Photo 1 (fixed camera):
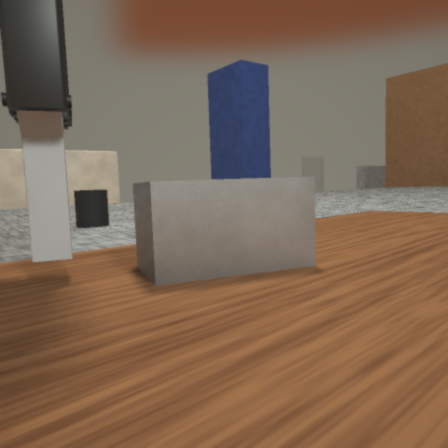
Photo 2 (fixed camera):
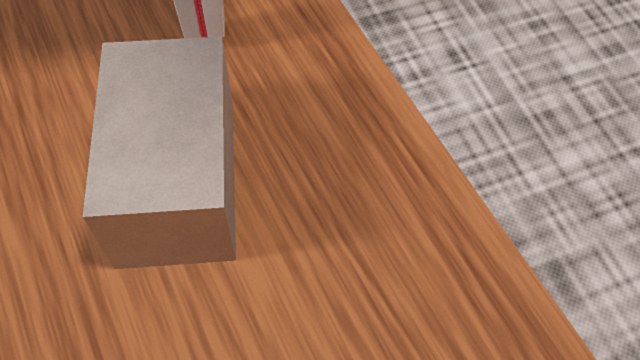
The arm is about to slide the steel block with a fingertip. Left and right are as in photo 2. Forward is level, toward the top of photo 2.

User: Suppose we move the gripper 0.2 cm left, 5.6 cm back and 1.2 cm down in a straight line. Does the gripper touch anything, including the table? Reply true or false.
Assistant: true
